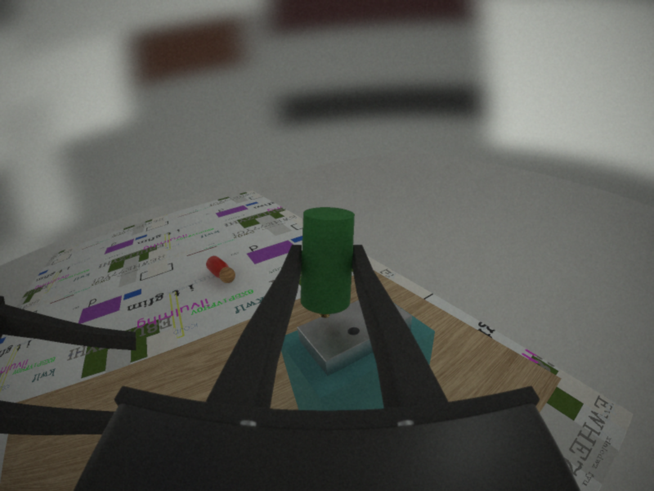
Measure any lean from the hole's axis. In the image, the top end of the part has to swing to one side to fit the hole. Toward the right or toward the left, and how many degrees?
Toward the left, 8°
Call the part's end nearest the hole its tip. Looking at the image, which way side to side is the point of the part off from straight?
Left
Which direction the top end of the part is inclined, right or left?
It is inclined to the right.
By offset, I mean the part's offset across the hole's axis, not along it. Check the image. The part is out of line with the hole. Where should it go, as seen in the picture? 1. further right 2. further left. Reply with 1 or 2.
1
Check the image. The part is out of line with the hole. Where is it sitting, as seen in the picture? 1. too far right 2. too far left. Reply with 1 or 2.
2
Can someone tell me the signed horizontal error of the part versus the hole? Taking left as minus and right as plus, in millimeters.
-15.8 mm
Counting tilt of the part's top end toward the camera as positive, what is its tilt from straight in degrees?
-4°
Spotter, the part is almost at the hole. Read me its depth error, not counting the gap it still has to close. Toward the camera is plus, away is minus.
-10.5 mm
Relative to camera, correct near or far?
Near
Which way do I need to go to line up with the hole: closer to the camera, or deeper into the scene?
Closer to the camera.
